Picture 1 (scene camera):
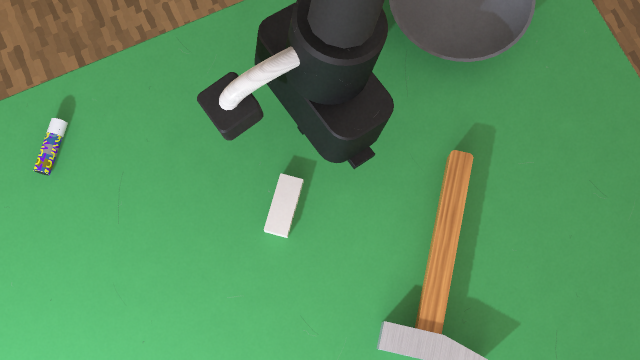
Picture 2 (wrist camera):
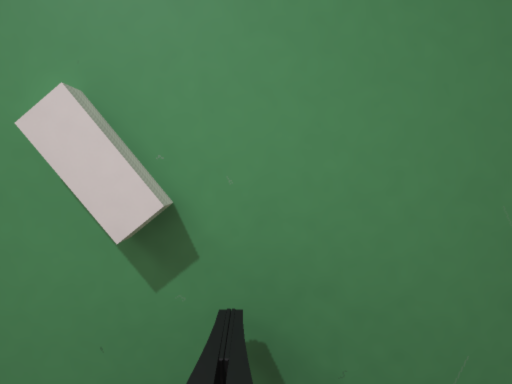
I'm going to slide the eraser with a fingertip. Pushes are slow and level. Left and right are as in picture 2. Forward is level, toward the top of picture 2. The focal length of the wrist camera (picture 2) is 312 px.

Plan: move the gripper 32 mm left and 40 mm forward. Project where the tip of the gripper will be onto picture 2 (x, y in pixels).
[138, 216]

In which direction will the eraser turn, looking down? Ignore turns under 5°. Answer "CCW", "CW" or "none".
none
